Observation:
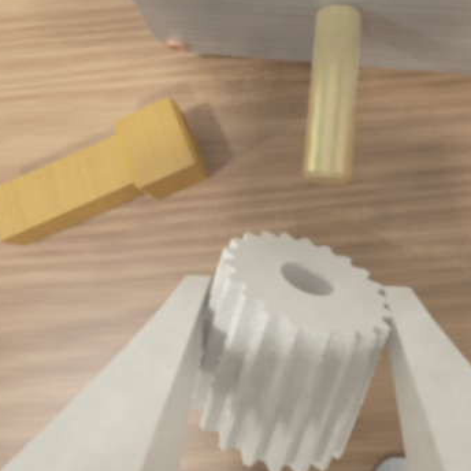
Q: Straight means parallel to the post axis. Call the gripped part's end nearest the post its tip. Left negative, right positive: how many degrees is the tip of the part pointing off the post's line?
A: 13.3°
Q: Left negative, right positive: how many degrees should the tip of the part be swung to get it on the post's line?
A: -13.3°
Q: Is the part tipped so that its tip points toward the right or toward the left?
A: Its tip points toward the right.
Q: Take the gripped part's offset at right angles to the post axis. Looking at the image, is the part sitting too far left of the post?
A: Yes
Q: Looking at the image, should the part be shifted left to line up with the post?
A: No
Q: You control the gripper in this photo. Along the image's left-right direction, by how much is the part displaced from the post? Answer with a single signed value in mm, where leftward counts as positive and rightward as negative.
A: +2 mm
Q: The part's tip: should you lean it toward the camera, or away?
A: away
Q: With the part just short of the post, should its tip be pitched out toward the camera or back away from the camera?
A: Back away from the camera
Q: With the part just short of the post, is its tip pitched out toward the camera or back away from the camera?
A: Out toward the camera
